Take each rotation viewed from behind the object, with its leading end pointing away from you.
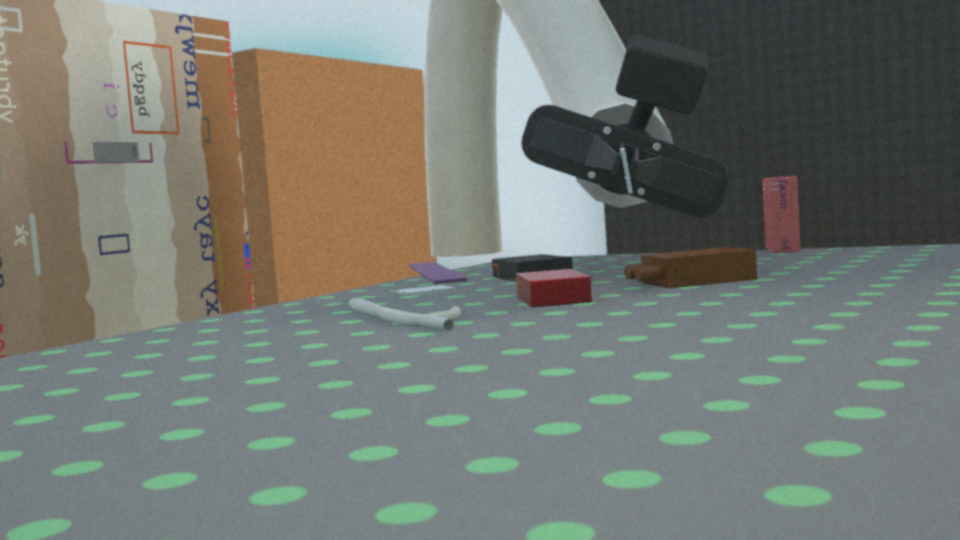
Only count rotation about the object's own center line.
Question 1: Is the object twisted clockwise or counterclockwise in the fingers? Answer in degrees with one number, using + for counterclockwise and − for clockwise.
-29
